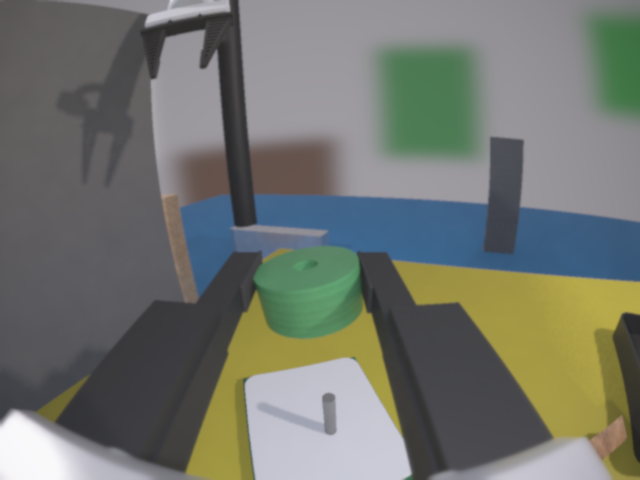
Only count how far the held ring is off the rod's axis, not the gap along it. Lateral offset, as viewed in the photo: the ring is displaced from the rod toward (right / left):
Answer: Left
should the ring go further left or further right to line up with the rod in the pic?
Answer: further right
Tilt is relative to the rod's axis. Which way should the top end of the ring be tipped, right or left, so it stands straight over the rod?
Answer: It should be tipped right.
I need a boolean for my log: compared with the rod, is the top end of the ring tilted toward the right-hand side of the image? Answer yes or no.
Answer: no
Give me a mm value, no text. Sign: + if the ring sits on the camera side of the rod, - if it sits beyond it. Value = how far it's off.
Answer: -10
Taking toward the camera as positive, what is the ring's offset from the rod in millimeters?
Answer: -10 mm
